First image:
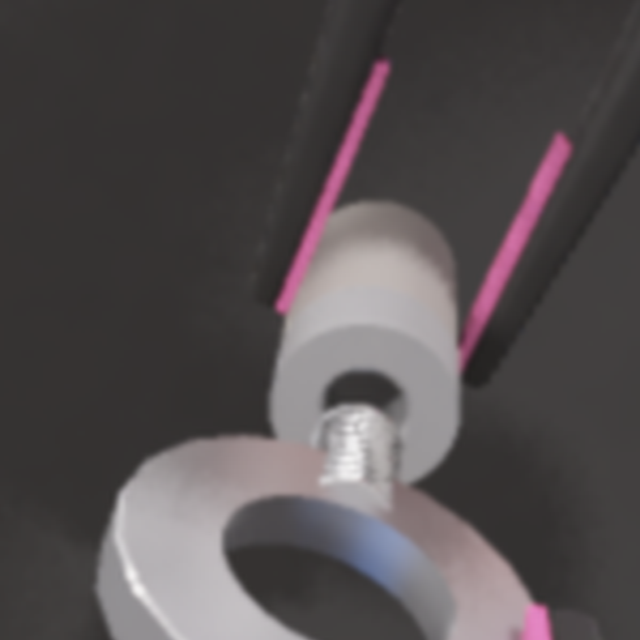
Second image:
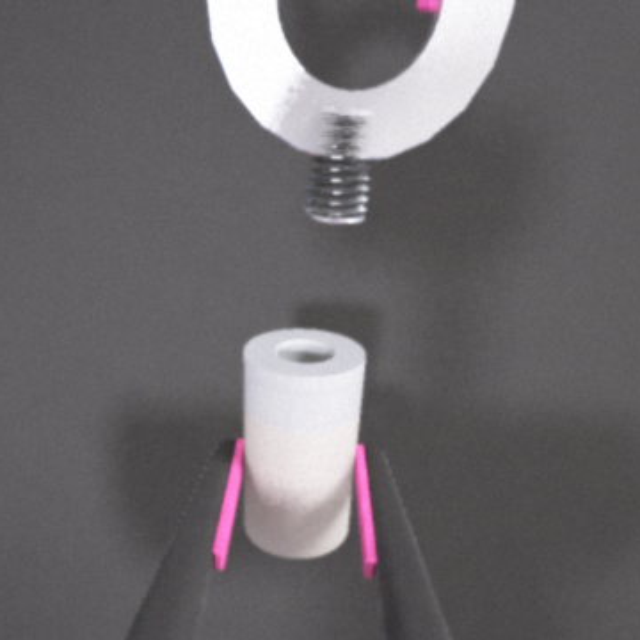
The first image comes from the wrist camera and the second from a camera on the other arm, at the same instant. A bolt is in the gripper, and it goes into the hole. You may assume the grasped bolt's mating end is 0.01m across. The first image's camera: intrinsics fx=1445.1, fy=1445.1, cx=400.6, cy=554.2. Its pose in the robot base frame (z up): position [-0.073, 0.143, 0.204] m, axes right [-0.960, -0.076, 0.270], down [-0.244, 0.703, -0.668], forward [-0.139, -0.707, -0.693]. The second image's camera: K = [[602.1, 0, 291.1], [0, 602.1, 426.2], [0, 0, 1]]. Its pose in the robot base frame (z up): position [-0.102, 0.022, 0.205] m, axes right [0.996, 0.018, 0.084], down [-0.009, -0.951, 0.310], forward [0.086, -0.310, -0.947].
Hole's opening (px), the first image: (364, 411)
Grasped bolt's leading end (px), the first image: (357, 443)
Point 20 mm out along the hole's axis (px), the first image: (358, 491)
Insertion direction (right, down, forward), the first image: [0.02, -0.55, 0.83]
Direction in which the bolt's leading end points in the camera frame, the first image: [0.06, -0.55, 0.84]
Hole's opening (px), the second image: (304, 351)
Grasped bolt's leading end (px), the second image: (334, 217)
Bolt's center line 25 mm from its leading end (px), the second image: (353, 34)
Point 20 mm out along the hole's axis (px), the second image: (309, 249)
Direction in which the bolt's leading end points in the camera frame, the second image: [-0.07, 0.87, 0.49]
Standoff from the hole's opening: 27.6 mm
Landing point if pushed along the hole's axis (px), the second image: (324, 372)
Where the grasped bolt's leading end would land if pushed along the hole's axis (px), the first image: (367, 335)
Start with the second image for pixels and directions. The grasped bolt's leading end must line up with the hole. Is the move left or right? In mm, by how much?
Left, 3.9 mm
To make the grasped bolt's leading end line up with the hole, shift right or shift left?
Left
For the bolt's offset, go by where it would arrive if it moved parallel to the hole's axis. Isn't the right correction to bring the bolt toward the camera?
No
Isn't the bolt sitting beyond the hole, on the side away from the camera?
No
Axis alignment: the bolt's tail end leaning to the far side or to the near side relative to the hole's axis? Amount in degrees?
Far side, 1°
